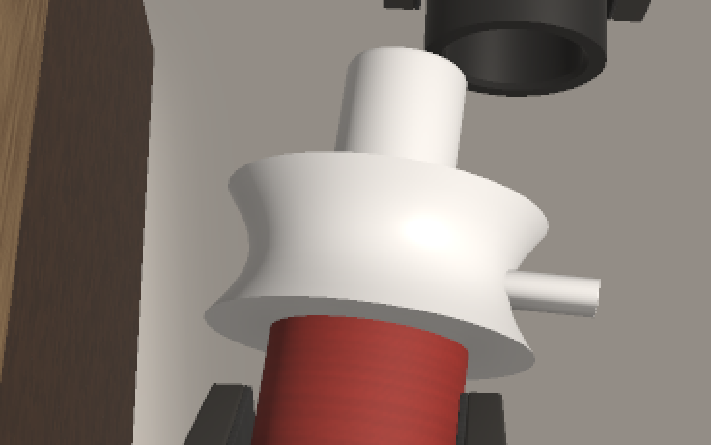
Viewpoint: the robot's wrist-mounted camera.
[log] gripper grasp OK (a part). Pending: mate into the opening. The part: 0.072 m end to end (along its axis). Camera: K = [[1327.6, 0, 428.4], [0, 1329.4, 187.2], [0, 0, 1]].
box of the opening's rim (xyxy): [446, 31, 583, 88]
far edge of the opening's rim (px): (511, 88)
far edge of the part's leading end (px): (408, 95)
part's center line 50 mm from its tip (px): (363, 387)
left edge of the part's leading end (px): (351, 66)
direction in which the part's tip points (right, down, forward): [0.12, -0.94, 0.33]
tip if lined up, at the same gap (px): (514, 72)
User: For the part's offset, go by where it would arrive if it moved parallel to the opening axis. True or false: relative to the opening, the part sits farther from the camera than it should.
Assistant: True
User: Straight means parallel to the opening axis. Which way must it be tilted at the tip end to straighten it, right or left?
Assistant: left
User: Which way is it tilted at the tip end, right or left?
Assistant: right
